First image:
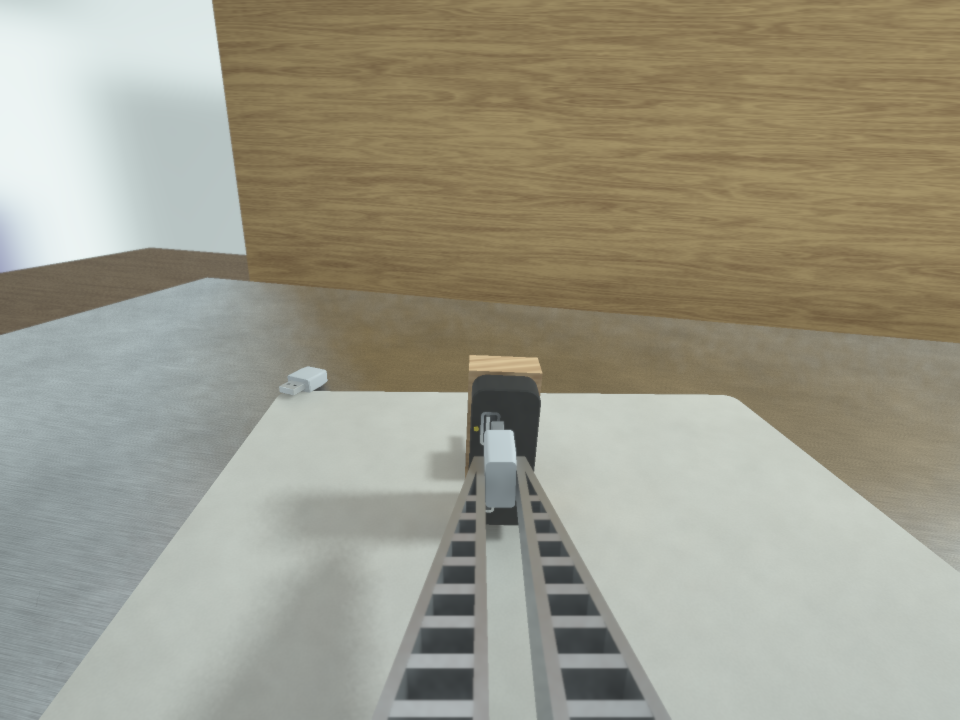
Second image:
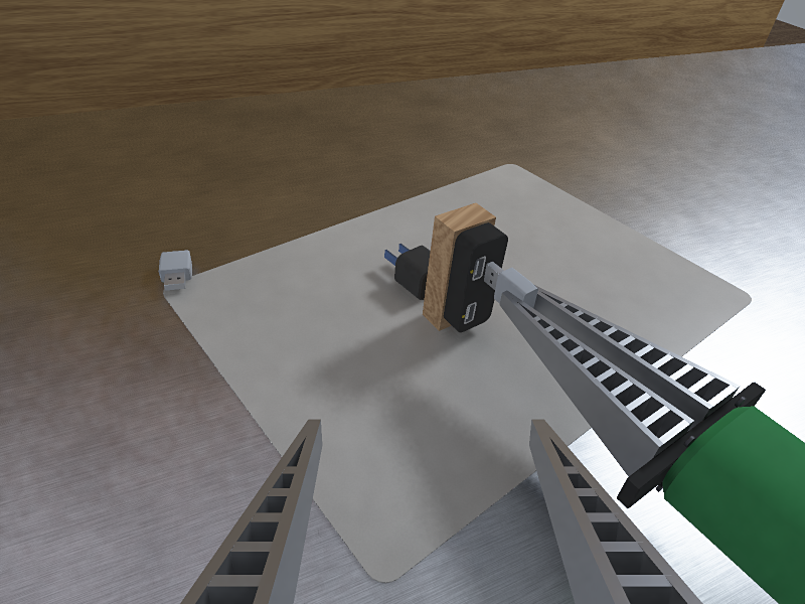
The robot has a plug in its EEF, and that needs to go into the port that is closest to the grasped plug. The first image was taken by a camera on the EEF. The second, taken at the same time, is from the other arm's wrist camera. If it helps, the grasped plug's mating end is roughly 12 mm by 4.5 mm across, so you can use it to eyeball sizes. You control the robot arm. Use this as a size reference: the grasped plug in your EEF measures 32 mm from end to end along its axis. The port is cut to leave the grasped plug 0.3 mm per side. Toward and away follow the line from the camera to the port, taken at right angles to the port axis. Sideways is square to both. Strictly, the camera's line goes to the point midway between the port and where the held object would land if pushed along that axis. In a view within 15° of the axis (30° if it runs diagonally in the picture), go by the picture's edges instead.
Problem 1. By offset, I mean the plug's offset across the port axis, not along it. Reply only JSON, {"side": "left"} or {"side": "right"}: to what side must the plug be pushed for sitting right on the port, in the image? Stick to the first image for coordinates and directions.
{"side": "left"}

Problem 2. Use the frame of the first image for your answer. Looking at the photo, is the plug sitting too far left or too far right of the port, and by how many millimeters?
Too far right, 2.7 mm
